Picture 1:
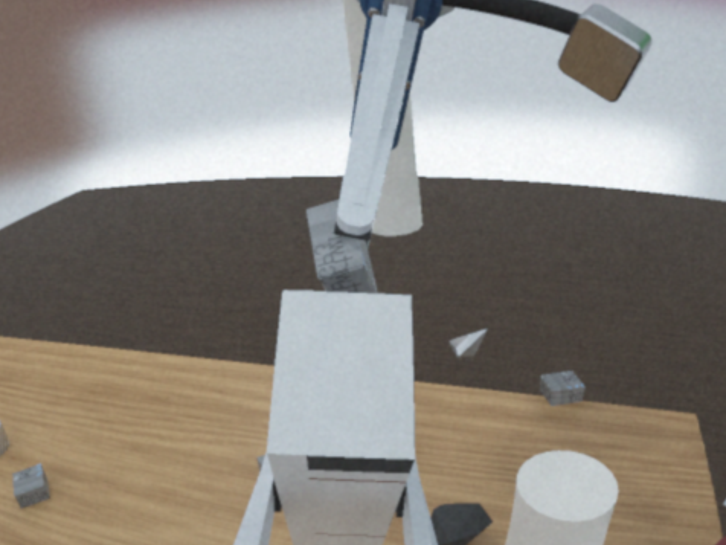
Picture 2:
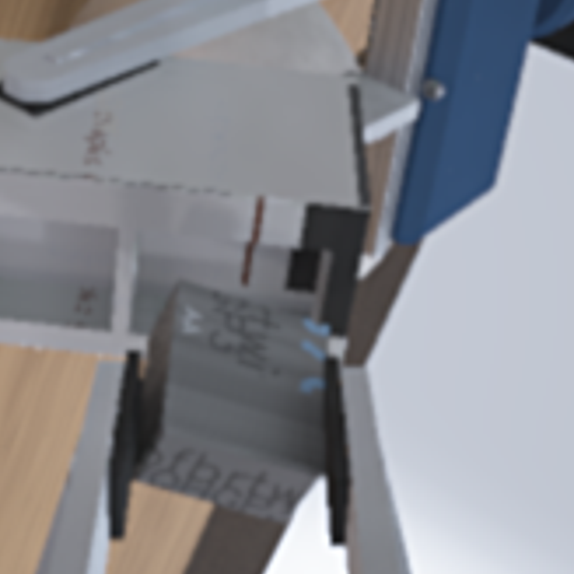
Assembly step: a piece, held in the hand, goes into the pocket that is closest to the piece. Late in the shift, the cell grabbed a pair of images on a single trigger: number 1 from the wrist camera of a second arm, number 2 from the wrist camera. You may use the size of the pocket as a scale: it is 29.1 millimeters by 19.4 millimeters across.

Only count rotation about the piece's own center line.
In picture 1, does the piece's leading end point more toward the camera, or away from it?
toward
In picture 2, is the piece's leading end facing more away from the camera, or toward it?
away
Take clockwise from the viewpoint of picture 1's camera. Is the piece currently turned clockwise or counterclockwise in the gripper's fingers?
counterclockwise
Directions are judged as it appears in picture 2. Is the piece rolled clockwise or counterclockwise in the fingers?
clockwise
